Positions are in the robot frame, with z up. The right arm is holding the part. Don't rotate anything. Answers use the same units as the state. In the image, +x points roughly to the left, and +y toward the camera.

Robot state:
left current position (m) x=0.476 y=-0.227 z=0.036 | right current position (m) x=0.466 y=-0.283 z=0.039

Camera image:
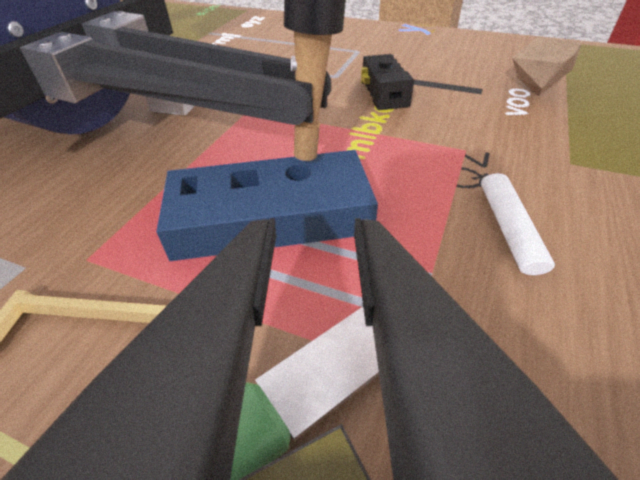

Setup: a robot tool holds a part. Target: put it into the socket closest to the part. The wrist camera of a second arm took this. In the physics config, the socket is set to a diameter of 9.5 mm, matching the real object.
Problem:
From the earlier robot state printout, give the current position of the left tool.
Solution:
x=0.476 y=-0.227 z=0.036
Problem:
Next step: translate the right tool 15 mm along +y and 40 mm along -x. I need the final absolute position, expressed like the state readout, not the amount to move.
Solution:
x=0.426 y=-0.268 z=0.039
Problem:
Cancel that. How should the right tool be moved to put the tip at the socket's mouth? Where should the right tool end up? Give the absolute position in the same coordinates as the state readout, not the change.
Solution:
x=0.469 y=-0.279 z=0.035
